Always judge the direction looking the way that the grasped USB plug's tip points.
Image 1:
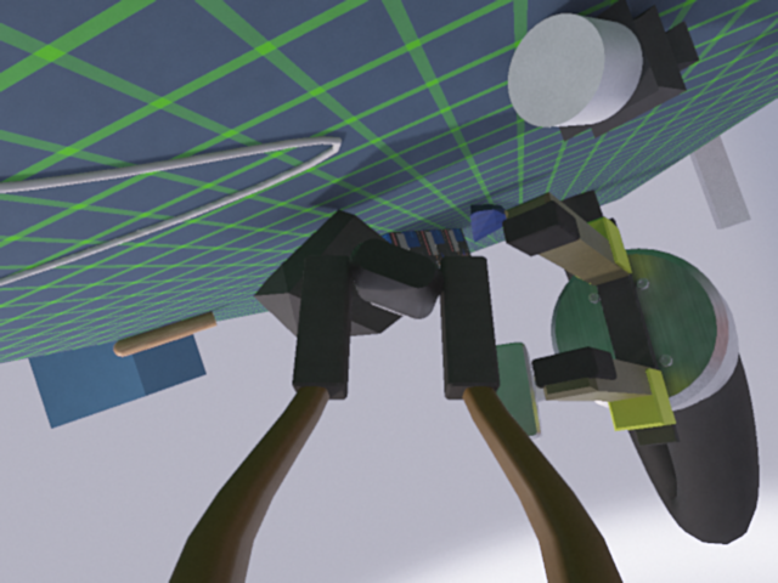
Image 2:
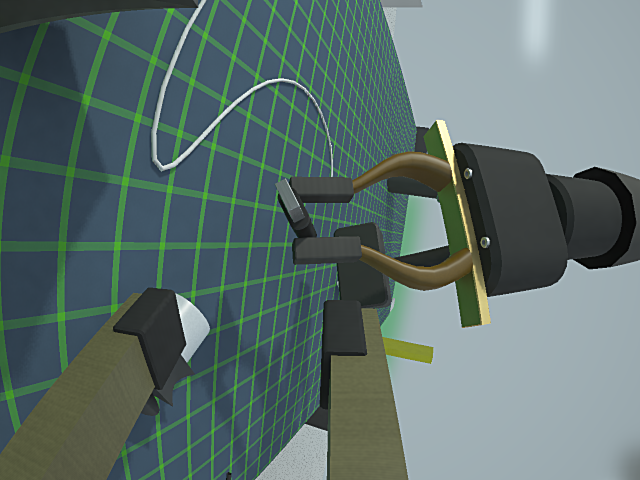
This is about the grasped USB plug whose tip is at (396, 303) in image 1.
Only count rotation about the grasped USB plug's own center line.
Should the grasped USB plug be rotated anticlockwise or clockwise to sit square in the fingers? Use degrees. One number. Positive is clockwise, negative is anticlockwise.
-21

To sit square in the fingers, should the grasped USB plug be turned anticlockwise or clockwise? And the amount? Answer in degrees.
21° anticlockwise

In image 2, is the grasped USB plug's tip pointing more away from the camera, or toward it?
toward
